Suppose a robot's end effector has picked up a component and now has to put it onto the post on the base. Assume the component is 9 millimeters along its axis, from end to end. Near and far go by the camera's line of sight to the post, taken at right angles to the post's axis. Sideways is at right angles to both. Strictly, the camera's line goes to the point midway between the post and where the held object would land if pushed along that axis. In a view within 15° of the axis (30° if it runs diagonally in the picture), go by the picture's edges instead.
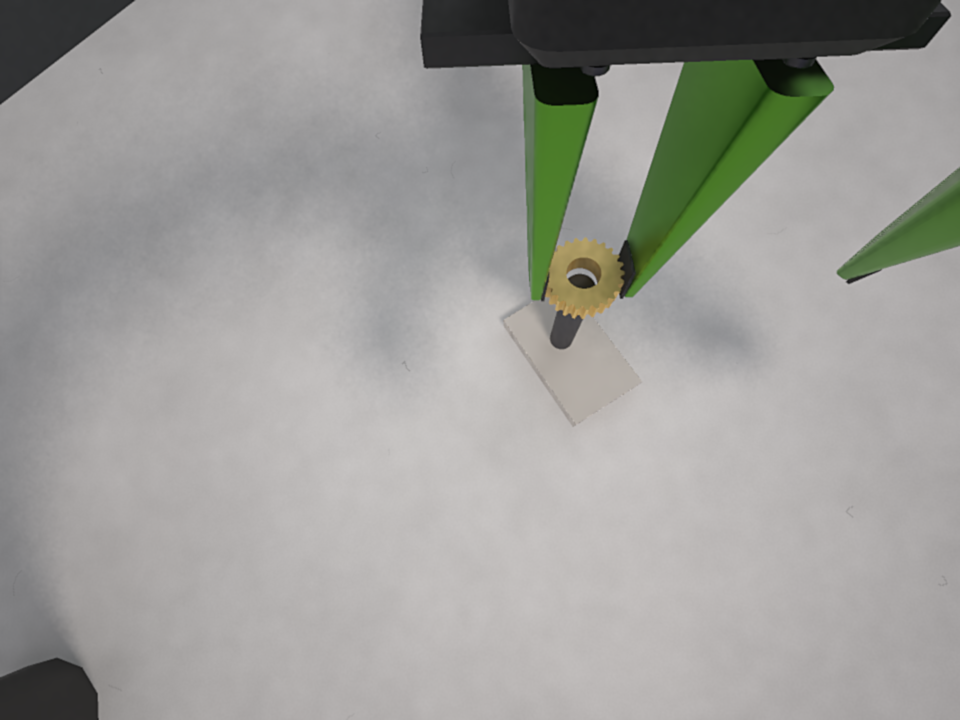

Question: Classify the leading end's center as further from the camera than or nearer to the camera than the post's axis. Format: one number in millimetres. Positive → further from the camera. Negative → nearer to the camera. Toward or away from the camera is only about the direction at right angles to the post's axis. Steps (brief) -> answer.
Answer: Leading end at (580, 283), post at (580, 288)
Gap along the axis ≈ 1.7 mm
Pushed straight on, it lands at (579, 285)
Its miss has a component of 2.5 px further from the camera
Scale that way ≈ 2.45 px/mm
Offset = 2.5 / 2.45 = 1.0 mm
Answer: 1.0
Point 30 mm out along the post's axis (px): (595, 247)
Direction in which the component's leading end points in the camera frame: [0.09, 0.25, 0.96]
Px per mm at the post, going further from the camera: 2.5
